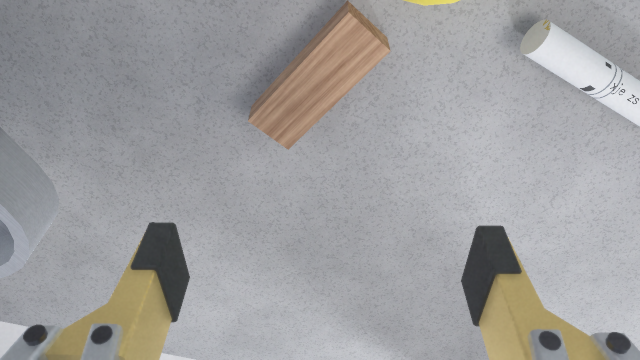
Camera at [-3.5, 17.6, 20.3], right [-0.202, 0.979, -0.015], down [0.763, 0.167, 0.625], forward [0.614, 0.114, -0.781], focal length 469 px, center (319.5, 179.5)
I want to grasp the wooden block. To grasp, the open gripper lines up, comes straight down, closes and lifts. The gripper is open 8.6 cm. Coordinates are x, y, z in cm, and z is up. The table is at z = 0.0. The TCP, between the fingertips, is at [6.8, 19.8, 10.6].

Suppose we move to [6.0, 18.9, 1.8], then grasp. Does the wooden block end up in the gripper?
No.

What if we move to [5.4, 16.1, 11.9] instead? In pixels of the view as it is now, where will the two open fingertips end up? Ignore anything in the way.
[24, 230] and [364, 233]

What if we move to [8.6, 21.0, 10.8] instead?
[217, 298] and [481, 301]

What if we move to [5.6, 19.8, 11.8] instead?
[173, 254] and [497, 258]

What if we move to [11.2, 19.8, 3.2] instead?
[218, 197] and [396, 198]

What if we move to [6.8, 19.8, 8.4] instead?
[199, 203] and [452, 206]
